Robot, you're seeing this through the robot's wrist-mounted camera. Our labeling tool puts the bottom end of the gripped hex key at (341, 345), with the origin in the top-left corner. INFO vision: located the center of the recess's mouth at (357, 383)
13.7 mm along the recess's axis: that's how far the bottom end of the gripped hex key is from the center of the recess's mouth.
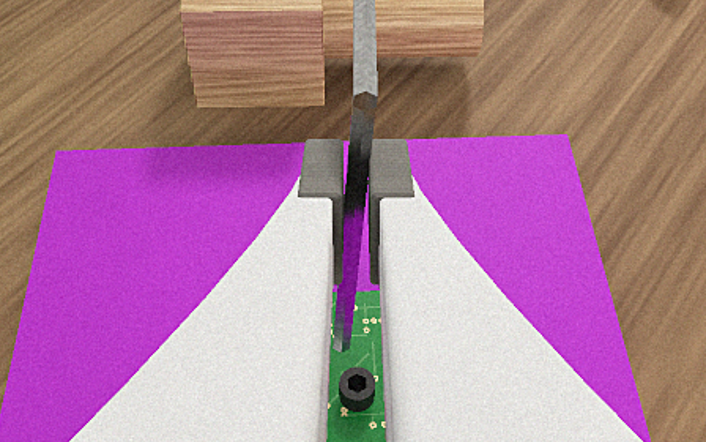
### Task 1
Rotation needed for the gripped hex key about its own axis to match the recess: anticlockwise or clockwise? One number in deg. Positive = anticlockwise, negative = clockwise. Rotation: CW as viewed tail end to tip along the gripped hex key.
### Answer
3.1
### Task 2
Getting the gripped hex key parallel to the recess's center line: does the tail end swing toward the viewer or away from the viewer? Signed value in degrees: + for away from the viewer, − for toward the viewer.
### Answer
-4.1
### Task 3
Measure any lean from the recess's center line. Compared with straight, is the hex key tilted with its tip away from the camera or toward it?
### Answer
It's tilted with its tip toward the camera.
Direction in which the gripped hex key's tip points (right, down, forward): [-0.06, 0.68, 0.73]
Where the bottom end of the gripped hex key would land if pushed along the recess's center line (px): (341, 378)
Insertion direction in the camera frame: [-0.01, 0.63, 0.78]
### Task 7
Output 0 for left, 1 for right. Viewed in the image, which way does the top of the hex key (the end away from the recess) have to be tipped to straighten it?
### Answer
0
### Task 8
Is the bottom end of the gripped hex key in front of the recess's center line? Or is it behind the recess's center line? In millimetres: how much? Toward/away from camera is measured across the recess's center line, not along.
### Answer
Behind, 1 mm
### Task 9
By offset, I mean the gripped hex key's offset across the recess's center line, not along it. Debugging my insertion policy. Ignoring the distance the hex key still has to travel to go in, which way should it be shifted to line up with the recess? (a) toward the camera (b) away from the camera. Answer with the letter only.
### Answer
a
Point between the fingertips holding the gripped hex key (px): (356, 180)
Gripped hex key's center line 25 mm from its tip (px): (349, 263)
